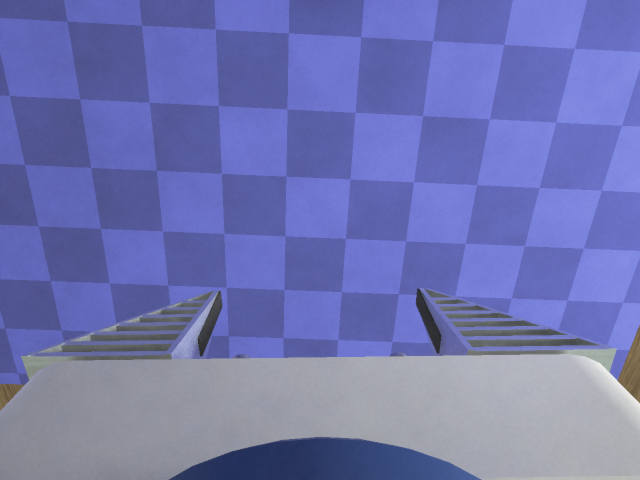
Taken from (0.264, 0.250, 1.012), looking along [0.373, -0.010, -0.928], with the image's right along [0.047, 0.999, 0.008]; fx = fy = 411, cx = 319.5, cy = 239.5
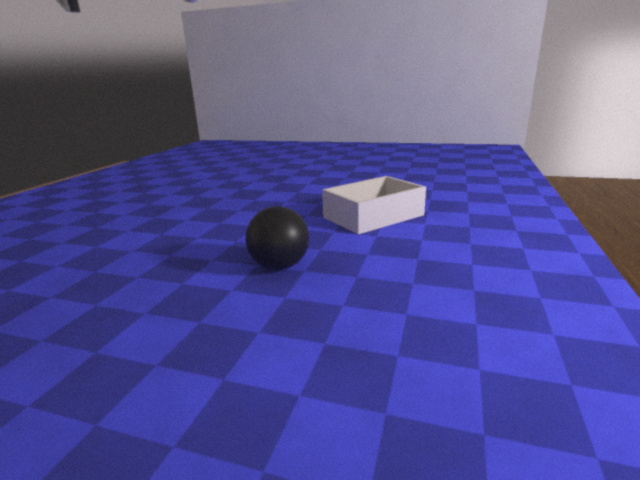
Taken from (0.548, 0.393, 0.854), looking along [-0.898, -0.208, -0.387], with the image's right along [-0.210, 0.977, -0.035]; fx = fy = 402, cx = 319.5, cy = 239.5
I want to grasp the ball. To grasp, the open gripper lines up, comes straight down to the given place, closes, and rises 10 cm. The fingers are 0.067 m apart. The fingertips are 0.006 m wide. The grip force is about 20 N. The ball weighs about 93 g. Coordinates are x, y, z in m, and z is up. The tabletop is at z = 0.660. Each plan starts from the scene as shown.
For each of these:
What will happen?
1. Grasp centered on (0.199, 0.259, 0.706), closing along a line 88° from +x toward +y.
It slips out as the fingers close.
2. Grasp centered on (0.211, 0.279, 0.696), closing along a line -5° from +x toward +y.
A finger hits the ball on the way in.
